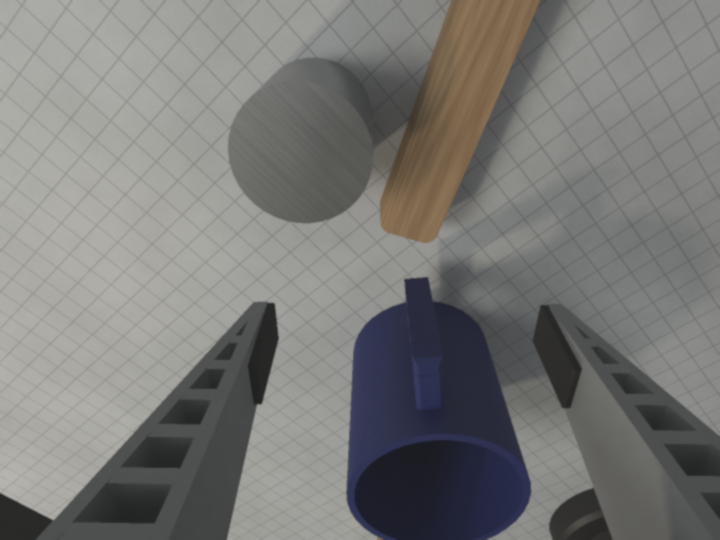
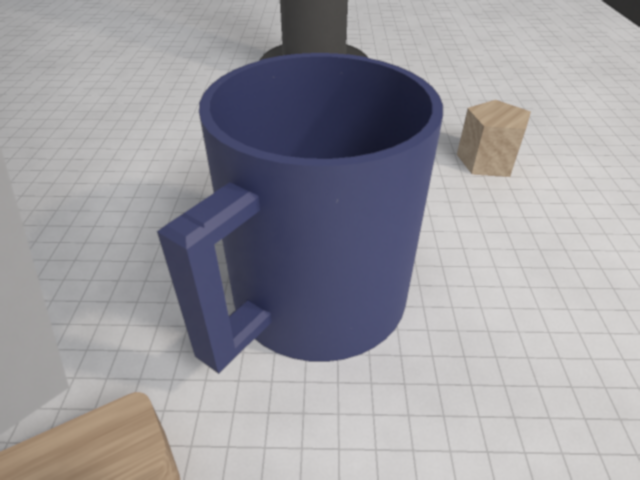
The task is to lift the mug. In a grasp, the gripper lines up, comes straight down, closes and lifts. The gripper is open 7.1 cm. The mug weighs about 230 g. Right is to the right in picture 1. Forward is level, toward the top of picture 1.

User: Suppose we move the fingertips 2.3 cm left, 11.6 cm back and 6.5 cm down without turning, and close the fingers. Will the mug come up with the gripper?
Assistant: Yes.
